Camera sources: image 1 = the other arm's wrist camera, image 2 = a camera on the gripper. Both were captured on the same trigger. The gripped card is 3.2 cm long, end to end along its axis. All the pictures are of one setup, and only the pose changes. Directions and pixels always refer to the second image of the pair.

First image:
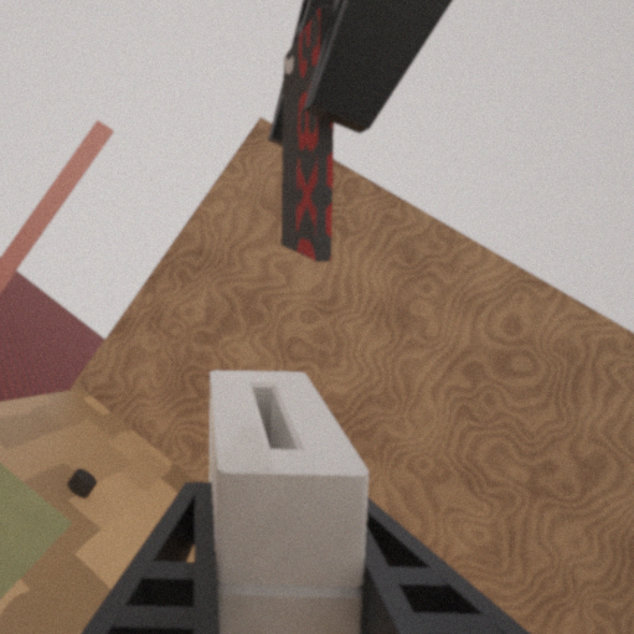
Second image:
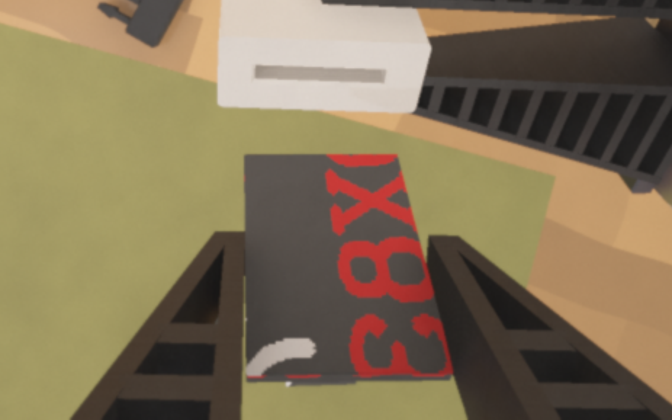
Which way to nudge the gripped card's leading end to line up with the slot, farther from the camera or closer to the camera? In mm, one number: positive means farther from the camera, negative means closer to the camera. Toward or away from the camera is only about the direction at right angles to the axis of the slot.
4.9
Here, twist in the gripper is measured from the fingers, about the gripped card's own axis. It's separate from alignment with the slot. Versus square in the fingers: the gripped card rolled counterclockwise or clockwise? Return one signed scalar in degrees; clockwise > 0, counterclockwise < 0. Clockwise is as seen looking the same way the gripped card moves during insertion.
0
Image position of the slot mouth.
[320, 76]
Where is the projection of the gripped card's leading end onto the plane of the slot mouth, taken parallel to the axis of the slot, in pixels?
[308, 58]
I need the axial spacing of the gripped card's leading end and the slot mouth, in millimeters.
24.1 mm

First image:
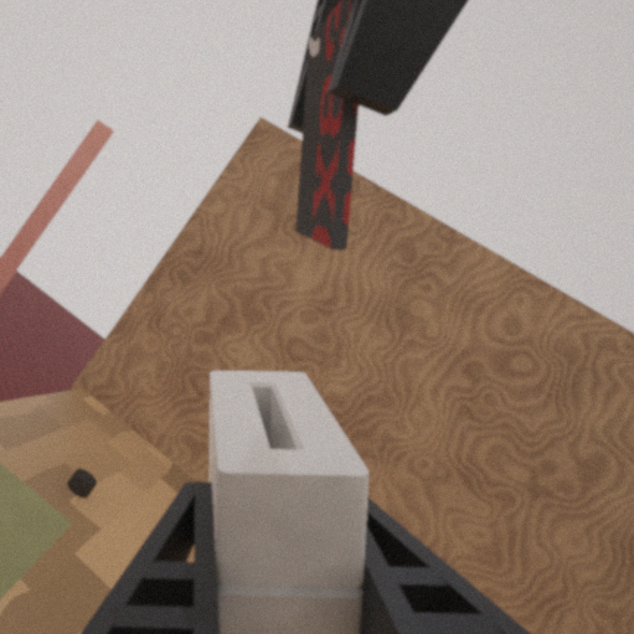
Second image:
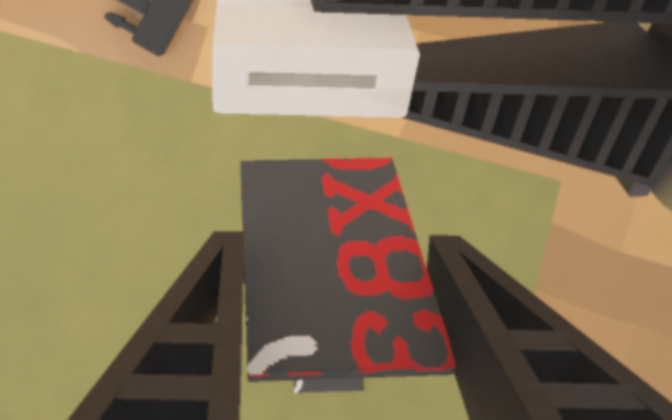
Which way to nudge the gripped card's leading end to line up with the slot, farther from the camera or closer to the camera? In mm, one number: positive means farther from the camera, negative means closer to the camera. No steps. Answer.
6.6
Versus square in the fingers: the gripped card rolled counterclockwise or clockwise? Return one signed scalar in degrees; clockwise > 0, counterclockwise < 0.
0
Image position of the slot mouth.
[312, 82]
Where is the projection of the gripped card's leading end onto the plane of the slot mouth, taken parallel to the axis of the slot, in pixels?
[305, 57]
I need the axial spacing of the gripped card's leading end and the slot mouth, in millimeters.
26.1 mm

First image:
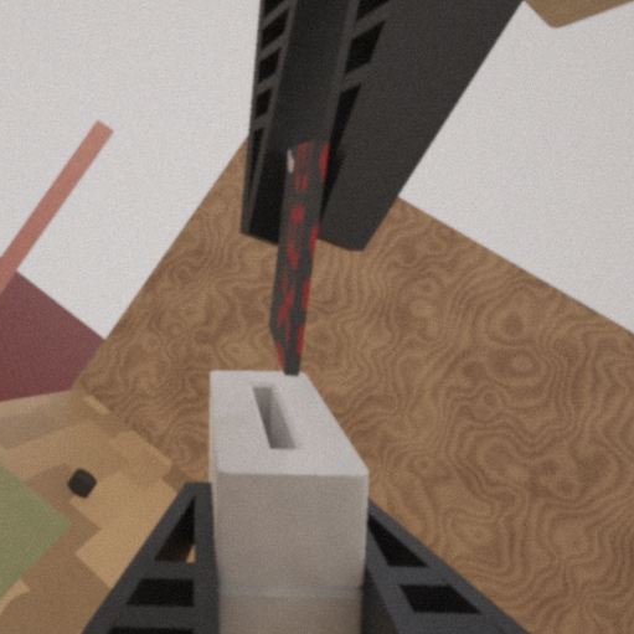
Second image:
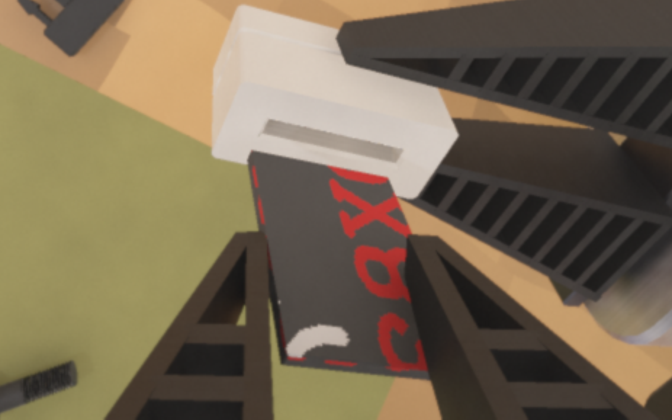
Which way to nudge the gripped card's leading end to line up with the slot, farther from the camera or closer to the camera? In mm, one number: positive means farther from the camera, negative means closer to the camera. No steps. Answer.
4.2
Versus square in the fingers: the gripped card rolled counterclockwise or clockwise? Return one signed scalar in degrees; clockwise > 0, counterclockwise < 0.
20
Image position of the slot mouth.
[334, 144]
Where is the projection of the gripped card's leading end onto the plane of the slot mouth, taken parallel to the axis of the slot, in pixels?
[312, 130]
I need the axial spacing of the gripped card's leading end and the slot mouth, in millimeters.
8.3 mm
